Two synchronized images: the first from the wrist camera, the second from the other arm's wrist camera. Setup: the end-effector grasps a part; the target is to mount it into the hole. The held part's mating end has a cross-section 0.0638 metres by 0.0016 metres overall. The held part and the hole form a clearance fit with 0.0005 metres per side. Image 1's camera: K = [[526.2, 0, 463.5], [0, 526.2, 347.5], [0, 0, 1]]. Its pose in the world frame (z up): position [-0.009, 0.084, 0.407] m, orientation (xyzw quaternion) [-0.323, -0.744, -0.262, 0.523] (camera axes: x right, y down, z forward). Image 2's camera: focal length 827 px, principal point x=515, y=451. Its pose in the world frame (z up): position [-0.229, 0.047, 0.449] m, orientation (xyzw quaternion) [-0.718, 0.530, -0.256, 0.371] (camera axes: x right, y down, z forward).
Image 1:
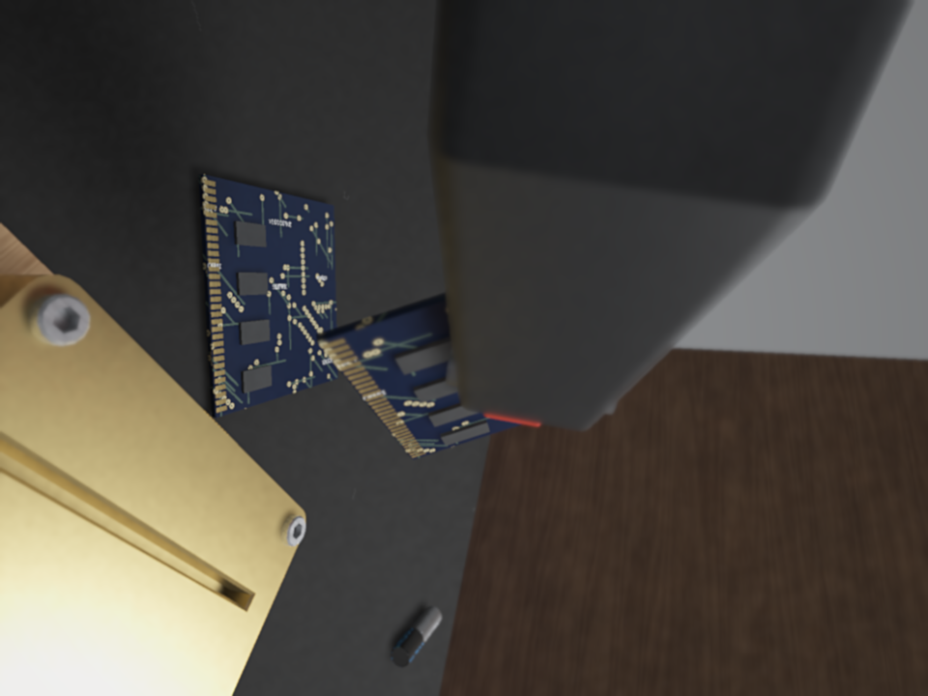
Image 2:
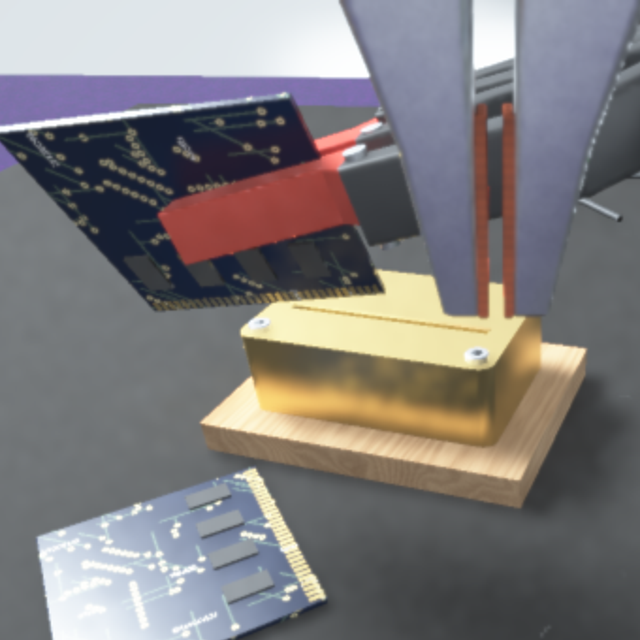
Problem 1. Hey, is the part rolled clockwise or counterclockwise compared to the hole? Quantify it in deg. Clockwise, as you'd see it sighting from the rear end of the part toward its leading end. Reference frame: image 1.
13 deg counterclockwise
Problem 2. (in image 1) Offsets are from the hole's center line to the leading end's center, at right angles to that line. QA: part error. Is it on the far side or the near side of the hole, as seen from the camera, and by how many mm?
Far side, 27.9 mm
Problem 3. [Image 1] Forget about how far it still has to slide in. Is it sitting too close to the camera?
No
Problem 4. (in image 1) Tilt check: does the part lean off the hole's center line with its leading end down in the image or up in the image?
Down
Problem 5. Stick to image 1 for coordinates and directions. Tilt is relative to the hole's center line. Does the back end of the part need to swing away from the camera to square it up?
No
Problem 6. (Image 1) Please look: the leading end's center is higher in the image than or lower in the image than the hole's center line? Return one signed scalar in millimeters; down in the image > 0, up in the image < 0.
-28.6
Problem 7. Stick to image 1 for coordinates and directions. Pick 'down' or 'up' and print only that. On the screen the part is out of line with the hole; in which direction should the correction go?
down
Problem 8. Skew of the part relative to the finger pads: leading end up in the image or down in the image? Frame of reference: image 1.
Down
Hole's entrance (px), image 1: x=150, y=541
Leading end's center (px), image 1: x=375, y=412
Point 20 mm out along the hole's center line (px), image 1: x=250, y=563
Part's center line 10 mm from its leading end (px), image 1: x=420, y=397
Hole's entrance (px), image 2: x=388, y=317
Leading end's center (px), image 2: x=268, y=301
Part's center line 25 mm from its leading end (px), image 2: x=223, y=236
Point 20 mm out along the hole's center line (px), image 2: x=380, y=255
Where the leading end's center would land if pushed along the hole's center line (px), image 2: x=284, y=372
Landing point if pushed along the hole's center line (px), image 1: x=290, y=403
